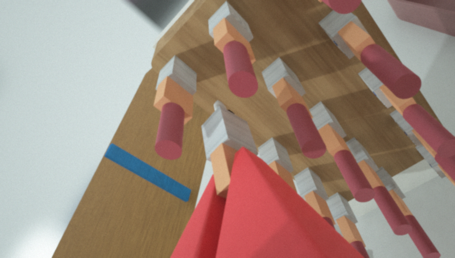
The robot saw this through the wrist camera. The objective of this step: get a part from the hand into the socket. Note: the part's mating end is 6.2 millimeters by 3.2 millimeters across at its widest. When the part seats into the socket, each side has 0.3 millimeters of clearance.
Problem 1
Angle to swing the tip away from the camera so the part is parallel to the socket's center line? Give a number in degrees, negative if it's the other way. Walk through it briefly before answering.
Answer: If it were straight, the part would be seen about 32° from end-on
It's seen about 35° from end-on
Its tail end leans 35 - 32 = 3° farther from the camera, so its tip points closer to the camera
Final answer: 3
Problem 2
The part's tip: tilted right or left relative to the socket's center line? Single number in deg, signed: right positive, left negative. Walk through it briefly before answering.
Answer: Tip at x=218, y=102
30 mm back along its center line: x=230, y=147
If it were straight, that would be at x=222, y=145
The difference has a component of 7.2 px right
At about 2.68 px/mm, that's 7.2 / 2.68 = 2.7 mm
Its tail end leans asin(2.7 / 30) = 5° that way, so its tip points left
Final answer: -5
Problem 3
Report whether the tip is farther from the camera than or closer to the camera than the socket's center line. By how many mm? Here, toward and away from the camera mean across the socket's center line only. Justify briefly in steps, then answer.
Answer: Tip at x=218, y=102, socket at x=230, y=114
Gap along the axis ≈ 29.1 mm
Pushed straight in, it lands at x=216, y=73
Its miss has a component of 42.6 px closer to the camera
Scale that way ≈ 1.54 px/mm
Offset = 42.6 / 1.54 = 27.7 mm
Final answer: closer, 27.7 mm
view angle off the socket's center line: 35 deg
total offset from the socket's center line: 28.0 mm
